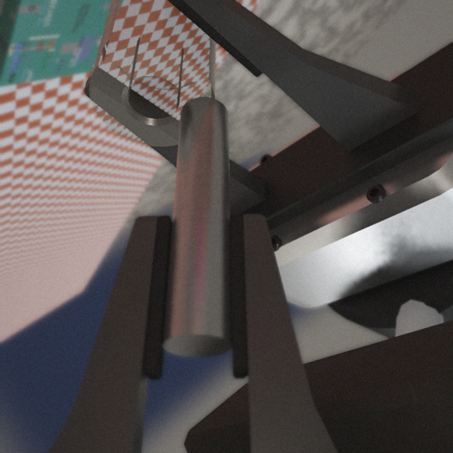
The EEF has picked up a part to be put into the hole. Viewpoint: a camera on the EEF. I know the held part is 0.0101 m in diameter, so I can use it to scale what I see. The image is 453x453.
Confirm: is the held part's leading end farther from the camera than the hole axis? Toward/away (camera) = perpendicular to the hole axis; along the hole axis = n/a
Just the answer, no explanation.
yes
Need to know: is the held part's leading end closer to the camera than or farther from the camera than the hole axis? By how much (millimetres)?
2.0 mm farther
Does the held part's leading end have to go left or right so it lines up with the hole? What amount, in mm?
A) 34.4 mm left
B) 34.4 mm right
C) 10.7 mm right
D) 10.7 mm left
D
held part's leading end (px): (204, 116)
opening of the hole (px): (153, 102)
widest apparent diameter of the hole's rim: 53 px
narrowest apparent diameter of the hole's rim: 40 px
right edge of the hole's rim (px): (179, 105)
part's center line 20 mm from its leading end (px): (202, 191)
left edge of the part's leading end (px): (180, 113)
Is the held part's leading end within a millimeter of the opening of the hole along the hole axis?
yes
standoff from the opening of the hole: 0.1 mm
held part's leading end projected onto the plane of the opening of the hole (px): (204, 115)
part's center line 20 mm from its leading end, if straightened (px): (202, 191)
